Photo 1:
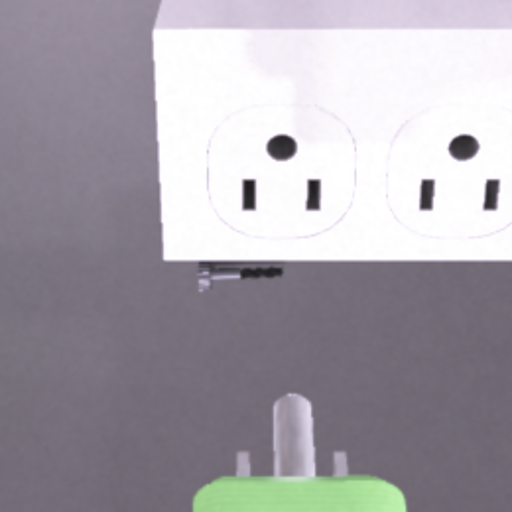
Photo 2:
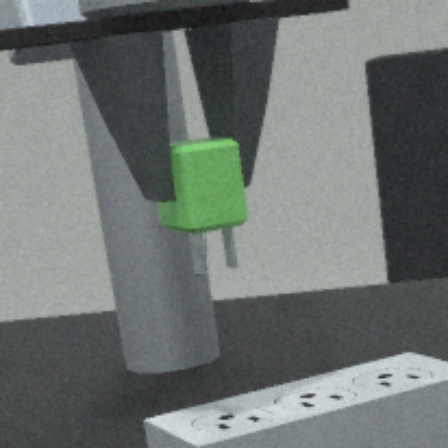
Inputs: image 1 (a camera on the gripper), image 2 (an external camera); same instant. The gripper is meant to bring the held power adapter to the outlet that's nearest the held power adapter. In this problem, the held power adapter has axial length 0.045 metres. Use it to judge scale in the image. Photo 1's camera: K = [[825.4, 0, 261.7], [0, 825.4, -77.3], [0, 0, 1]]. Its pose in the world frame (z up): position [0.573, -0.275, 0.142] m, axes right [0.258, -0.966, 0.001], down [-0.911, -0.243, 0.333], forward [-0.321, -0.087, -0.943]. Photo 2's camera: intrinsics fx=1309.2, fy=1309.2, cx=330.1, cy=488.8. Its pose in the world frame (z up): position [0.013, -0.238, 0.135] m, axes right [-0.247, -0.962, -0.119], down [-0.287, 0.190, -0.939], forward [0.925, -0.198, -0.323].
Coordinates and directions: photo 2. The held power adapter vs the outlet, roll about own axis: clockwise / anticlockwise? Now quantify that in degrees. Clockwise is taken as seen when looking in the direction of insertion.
0°

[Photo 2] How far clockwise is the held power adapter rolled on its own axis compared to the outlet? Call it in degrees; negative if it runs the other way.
0

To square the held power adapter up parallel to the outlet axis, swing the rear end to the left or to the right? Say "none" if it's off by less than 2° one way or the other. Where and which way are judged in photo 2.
none

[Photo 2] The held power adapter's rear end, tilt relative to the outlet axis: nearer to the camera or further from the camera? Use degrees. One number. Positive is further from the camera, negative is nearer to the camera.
0
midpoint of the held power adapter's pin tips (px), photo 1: (291, 438)
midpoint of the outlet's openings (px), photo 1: (281, 173)
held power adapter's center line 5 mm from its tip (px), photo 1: (293, 475)
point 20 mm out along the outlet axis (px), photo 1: (284, 245)
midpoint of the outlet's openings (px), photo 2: (233, 420)
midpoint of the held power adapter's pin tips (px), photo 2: (210, 270)
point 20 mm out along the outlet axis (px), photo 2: (225, 367)
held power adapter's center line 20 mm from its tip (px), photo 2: (202, 213)
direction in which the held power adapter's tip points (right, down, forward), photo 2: [0.12, 0.94, 0.32]
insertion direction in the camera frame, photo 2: [0.12, 0.94, 0.32]
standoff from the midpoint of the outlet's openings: 56 mm
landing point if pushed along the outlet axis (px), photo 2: (233, 420)
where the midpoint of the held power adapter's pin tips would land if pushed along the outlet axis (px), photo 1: (281, 173)

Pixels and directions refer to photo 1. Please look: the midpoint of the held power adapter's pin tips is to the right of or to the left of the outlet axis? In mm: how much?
0 mm

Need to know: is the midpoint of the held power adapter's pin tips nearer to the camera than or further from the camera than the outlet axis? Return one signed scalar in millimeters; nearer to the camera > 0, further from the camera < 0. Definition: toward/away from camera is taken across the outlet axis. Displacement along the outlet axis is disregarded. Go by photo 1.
0
